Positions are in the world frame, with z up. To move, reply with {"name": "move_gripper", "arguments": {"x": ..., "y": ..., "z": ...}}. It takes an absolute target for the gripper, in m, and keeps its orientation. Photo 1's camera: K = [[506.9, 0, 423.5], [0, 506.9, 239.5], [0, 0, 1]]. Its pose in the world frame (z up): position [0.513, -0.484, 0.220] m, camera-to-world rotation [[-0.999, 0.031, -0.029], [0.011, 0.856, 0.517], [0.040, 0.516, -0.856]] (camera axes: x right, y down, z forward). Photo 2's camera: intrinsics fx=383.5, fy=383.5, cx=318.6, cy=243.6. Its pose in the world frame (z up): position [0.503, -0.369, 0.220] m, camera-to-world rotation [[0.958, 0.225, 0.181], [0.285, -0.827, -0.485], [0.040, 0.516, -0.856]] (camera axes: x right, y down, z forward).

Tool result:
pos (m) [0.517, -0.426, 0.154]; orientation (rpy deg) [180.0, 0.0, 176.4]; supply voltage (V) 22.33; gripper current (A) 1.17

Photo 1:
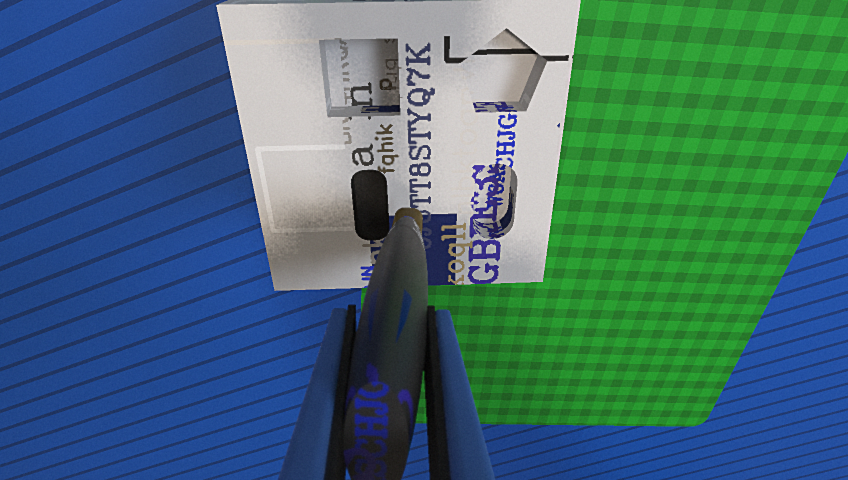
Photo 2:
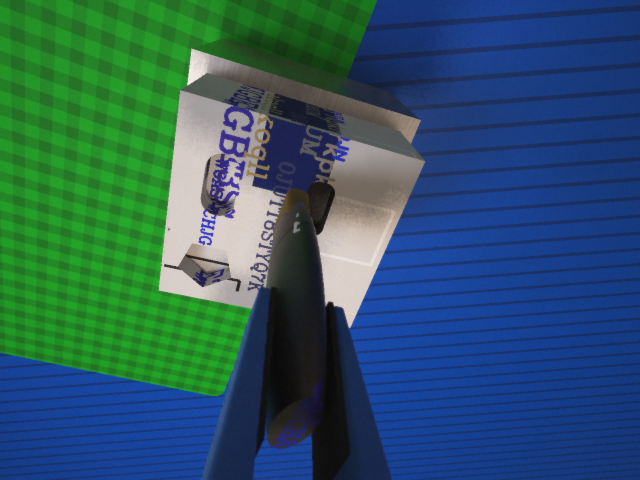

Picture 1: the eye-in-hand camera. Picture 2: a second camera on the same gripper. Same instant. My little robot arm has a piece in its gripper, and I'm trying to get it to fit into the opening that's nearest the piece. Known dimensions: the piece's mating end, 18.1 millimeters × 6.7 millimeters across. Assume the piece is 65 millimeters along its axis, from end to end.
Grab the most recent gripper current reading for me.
1.17 A
